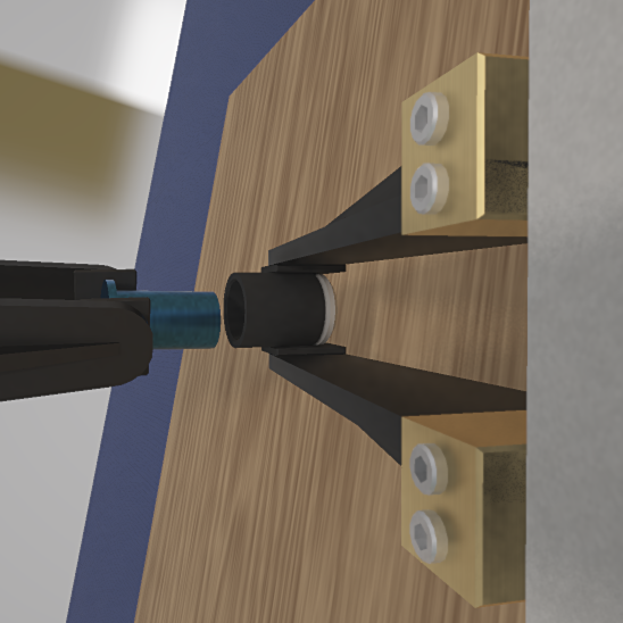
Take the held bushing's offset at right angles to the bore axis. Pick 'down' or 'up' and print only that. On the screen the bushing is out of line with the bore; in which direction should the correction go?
up
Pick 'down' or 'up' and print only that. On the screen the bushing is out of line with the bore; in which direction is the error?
down
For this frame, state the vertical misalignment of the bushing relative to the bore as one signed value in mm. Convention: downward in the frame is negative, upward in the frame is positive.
-2.6 mm
